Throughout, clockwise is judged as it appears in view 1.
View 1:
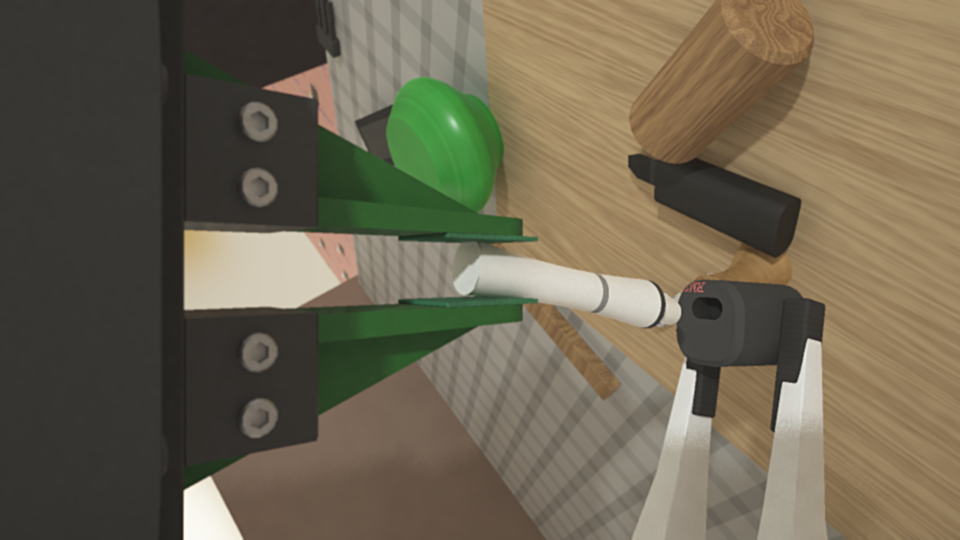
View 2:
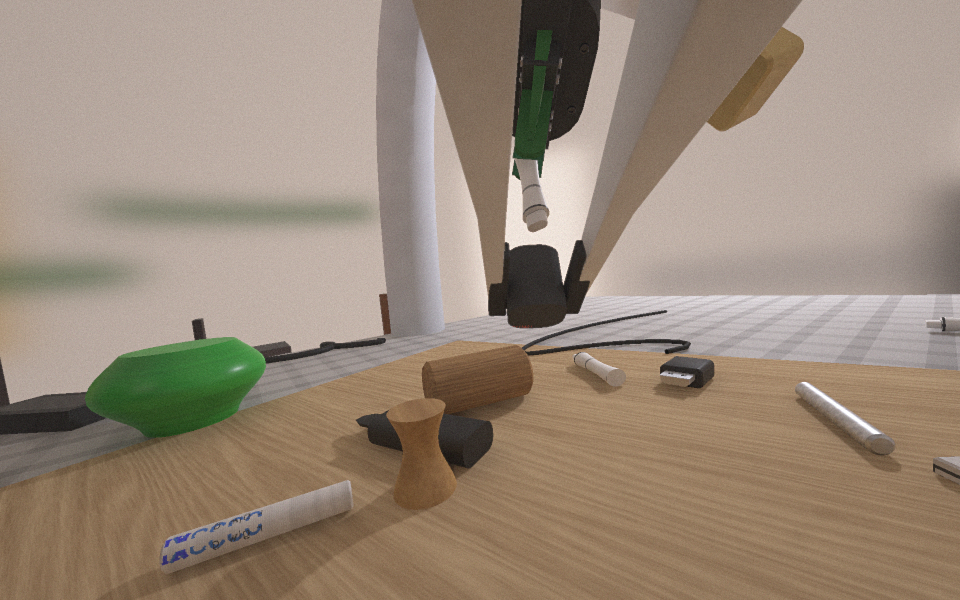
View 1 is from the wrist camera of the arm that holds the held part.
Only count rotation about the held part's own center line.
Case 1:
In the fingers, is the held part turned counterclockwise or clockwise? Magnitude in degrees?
29 deg clockwise

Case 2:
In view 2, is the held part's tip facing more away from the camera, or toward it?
toward

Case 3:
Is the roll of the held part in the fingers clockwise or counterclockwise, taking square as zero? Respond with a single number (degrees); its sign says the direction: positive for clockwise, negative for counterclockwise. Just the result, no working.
+29
